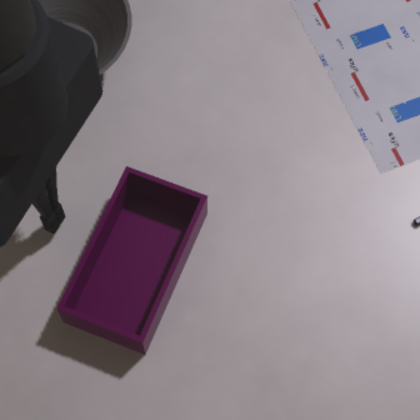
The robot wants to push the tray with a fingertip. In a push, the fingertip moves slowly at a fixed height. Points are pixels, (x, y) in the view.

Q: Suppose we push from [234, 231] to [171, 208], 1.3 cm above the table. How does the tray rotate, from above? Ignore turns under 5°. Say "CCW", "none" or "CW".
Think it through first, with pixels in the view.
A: In the view, it goes mostly left.
The center of mass is at [136, 261].
The push's line passes above the center of mass.
Pushing left, above the center of mass, turns it counterclockwise.
Answer: CCW
